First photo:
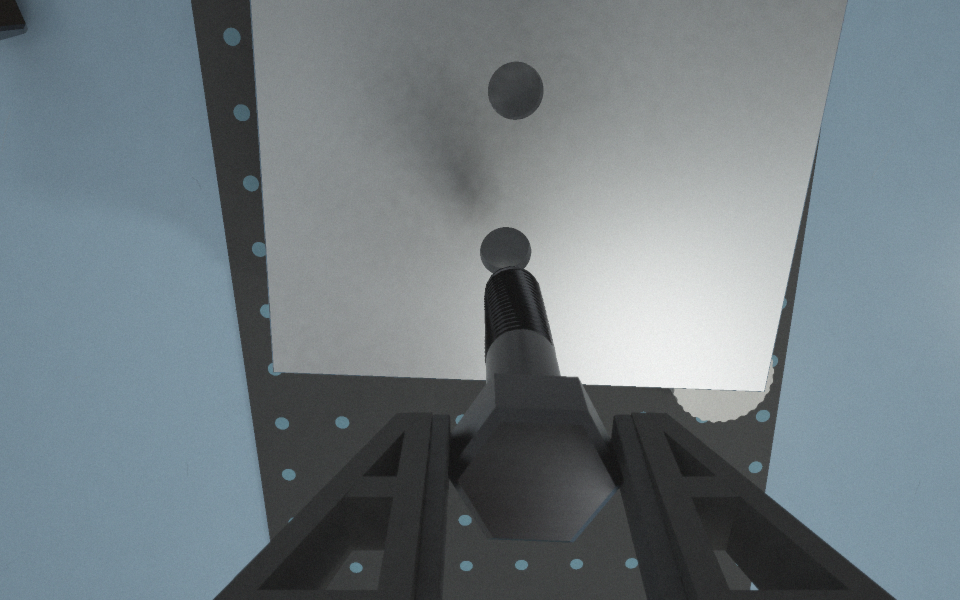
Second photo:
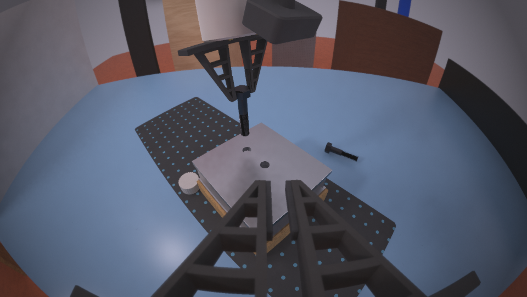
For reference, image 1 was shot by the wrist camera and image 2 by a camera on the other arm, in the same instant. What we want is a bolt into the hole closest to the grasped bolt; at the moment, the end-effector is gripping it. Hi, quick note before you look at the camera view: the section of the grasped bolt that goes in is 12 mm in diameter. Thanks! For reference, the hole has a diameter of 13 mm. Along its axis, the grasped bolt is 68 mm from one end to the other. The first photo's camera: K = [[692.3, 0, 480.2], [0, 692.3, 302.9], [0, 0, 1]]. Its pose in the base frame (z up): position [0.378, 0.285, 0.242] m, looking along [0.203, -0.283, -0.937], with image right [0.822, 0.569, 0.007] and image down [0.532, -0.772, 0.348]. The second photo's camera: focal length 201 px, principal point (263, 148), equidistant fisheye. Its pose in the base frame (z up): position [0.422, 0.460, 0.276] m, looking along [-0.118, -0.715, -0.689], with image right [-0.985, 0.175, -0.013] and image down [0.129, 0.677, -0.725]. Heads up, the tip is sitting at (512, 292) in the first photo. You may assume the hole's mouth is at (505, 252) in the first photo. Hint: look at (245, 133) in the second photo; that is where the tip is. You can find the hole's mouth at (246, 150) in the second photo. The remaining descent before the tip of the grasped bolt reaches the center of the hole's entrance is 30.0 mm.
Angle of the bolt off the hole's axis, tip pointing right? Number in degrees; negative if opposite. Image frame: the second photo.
0

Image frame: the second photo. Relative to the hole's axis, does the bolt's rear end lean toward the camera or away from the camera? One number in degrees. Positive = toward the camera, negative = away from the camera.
0

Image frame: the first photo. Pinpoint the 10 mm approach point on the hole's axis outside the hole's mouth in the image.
(507, 263)

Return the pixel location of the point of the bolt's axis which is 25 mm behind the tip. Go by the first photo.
(518, 339)

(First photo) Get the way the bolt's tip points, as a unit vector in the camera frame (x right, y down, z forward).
[0.00, -0.35, 0.94]

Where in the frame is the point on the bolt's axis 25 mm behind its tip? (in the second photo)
(243, 118)

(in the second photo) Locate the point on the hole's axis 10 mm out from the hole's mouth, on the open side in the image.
(246, 144)

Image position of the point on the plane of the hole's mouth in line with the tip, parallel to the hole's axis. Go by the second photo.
(246, 150)

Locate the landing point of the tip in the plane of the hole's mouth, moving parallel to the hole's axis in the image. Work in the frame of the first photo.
(506, 252)
